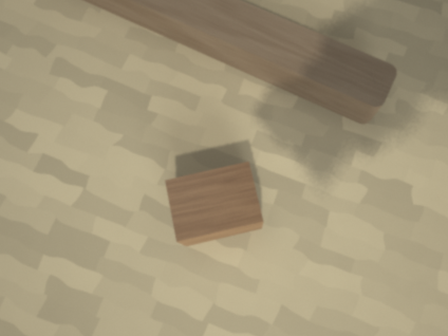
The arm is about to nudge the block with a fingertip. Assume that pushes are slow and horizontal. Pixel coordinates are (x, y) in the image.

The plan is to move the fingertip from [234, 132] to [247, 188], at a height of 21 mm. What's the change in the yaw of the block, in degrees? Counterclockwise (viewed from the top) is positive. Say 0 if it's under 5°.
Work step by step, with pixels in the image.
In the image, it goes mostly down.
The center of mass is at [216, 205].
The push's line passes right of the center of mass.
Pushing down, right of the center of mass, turns it clockwise.
Answer: -42
